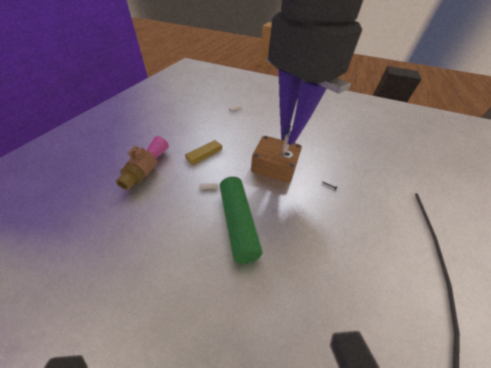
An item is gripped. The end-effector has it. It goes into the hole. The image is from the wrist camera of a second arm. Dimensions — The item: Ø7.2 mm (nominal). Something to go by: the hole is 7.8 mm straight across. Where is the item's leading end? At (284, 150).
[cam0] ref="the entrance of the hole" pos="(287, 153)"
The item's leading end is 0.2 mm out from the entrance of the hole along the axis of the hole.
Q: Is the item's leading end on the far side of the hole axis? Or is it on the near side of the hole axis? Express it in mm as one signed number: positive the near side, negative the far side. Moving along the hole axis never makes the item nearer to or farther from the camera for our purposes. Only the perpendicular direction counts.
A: -5
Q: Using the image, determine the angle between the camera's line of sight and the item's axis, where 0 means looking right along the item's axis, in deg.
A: 52.2 degrees
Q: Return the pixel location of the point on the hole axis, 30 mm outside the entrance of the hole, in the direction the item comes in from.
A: (292, 134)
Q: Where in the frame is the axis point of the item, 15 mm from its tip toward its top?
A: (287, 141)
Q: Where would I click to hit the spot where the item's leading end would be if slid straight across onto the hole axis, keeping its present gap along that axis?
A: (287, 153)
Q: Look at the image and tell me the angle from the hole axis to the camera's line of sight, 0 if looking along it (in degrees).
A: 52.1 degrees
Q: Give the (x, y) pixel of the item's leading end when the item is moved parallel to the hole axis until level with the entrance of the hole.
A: (284, 150)
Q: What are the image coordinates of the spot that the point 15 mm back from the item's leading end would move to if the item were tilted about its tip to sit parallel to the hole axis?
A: (286, 141)
